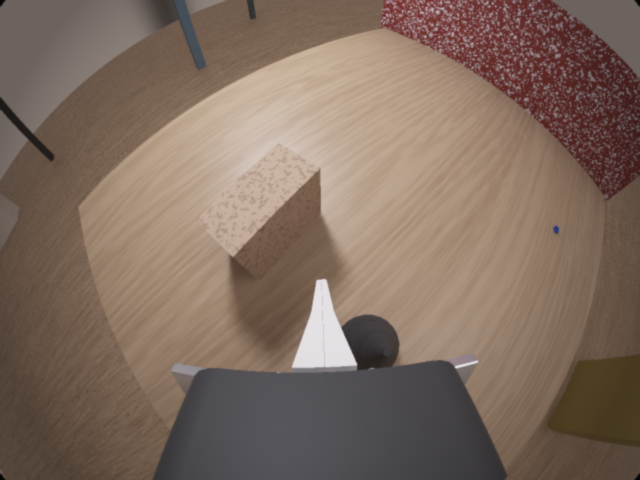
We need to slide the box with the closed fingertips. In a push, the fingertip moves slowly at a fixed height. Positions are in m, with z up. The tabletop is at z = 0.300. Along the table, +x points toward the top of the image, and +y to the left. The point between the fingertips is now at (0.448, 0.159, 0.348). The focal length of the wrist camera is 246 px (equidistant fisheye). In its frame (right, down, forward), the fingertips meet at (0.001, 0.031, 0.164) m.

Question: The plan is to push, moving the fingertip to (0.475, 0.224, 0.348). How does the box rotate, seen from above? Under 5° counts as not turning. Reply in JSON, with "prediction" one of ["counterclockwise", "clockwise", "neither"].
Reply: {"prediction": "clockwise"}

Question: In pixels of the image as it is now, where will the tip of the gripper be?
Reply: (234, 248)

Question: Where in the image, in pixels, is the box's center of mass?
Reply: (267, 215)

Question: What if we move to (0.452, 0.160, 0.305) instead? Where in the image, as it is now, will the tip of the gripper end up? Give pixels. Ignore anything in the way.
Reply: (320, 291)
